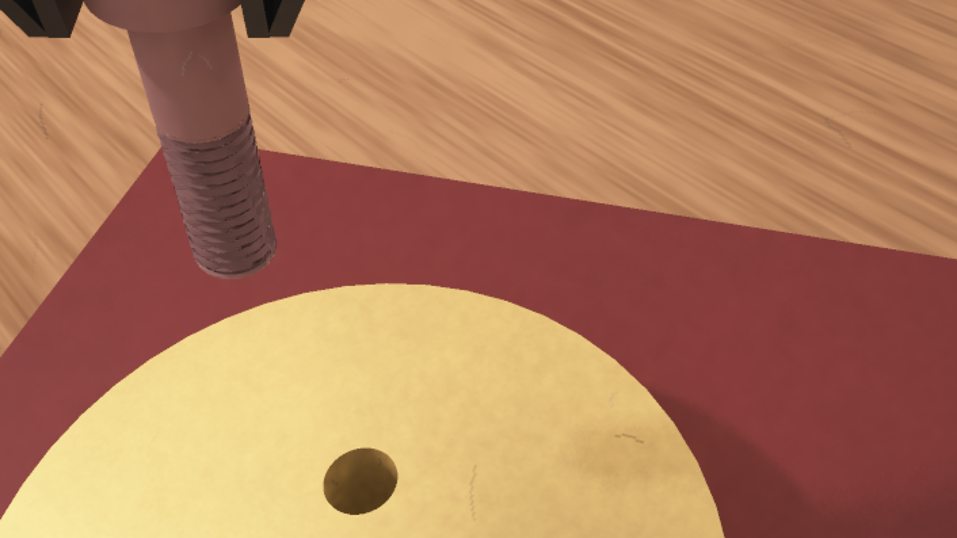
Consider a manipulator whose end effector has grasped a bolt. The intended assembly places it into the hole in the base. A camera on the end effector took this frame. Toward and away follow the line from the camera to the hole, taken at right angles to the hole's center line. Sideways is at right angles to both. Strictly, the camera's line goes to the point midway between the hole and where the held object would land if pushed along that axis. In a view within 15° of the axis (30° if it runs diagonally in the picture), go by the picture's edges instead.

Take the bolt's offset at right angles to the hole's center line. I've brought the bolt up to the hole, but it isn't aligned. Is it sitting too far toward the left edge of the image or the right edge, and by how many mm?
The left edge, 1.1 mm
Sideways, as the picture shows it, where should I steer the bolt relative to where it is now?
Further right
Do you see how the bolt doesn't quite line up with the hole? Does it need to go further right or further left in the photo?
It needs to go further right.
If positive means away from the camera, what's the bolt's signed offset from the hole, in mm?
+4.5 mm
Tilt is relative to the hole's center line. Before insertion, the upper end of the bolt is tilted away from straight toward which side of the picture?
Right
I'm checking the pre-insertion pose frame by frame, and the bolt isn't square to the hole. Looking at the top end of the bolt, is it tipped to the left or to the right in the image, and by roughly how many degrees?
To the right, about 9°
